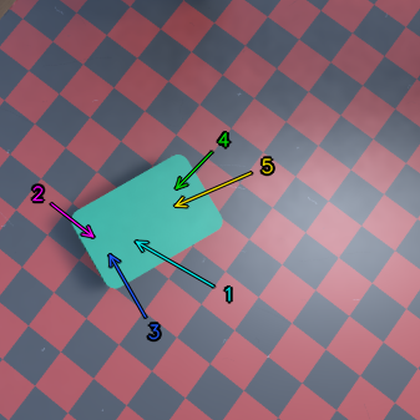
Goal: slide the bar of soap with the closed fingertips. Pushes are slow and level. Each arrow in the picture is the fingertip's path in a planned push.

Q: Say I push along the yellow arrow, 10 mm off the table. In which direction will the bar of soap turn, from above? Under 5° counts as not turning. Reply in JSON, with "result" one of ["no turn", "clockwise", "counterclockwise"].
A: {"result": "no turn"}
